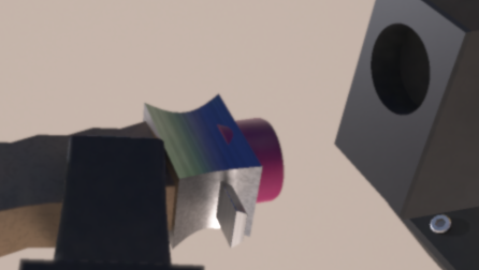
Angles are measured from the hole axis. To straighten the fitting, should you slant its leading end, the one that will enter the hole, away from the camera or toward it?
away
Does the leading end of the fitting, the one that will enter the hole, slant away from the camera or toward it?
toward
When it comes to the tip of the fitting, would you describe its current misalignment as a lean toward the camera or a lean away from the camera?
Toward
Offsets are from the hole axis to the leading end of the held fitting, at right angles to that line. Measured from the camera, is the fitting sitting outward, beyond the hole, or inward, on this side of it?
Outward
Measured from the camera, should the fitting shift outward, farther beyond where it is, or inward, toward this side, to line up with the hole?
Inward
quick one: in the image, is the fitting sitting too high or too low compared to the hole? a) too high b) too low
b
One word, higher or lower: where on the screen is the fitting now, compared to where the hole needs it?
lower
